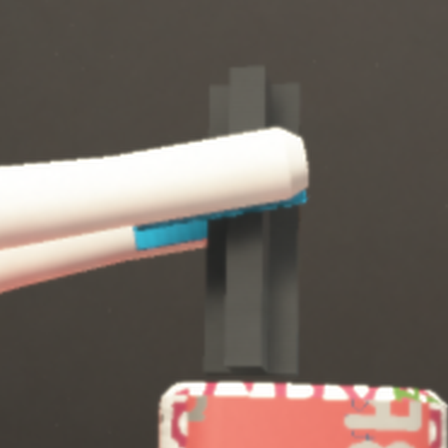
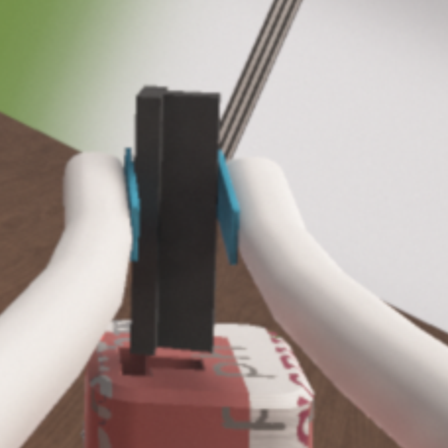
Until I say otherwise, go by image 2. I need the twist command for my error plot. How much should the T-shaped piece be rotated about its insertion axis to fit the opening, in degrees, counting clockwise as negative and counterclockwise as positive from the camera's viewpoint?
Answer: 10°
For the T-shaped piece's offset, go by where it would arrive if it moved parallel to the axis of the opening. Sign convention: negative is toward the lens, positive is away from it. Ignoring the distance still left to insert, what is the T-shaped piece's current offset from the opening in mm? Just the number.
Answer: -1.2
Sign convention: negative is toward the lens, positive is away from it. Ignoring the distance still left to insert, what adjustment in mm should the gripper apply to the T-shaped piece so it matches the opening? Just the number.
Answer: 1.2
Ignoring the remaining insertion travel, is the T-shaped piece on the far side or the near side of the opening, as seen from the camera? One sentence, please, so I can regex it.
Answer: It is on the near side.
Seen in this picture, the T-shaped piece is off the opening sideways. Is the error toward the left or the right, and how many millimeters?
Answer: Toward the right, 1.4 mm
